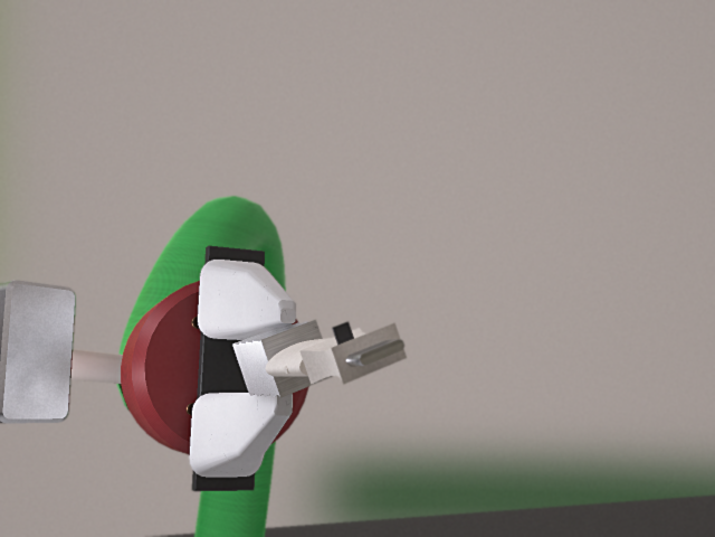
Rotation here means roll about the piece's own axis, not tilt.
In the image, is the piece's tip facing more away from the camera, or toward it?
Toward
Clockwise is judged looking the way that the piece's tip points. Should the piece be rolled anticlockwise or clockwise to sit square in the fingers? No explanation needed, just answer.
Anticlockwise
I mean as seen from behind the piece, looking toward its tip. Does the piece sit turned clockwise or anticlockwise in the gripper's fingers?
Clockwise
